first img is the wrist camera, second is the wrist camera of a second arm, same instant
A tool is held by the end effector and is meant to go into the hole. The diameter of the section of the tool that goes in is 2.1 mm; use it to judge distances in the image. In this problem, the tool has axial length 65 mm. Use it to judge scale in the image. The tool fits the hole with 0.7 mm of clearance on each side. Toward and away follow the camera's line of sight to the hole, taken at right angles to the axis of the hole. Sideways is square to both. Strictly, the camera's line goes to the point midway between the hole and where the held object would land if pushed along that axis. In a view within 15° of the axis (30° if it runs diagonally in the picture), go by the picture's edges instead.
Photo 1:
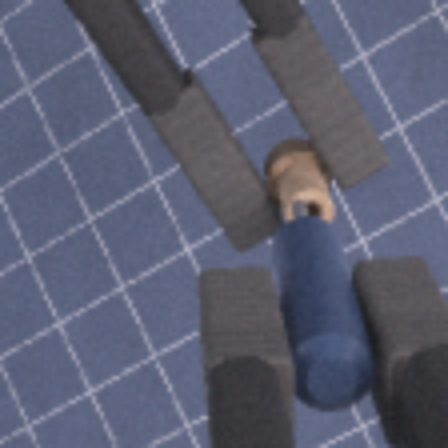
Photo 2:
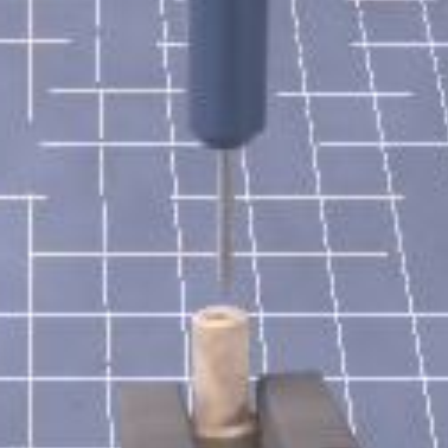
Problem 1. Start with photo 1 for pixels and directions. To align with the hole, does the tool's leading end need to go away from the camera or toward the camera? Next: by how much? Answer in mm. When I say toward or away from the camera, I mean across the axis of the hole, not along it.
away, 4.2 mm

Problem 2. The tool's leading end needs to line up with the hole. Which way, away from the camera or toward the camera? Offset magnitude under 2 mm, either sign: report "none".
away

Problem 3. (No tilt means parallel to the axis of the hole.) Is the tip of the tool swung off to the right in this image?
Yes.

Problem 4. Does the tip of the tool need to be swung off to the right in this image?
No.

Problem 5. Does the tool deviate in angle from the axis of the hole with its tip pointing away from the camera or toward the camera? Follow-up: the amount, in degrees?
away, 2°

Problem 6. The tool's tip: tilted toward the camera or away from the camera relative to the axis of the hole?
away

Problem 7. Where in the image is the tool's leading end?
(297, 199)

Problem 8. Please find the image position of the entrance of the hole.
(310, 214)

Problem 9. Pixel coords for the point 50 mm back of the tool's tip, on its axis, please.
(322, 328)

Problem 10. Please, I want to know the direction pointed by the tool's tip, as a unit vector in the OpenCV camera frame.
[0.04, -0.45, 0.89]

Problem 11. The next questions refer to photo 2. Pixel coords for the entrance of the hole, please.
(219, 314)

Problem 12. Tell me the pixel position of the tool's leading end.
(224, 299)

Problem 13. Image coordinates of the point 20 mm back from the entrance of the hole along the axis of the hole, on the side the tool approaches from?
(215, 164)

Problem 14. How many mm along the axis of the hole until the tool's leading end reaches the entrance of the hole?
3.6 mm

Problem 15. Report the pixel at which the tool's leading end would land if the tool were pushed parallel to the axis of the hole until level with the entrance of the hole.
(225, 325)

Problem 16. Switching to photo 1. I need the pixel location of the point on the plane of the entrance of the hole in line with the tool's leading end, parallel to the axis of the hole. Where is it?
(294, 191)
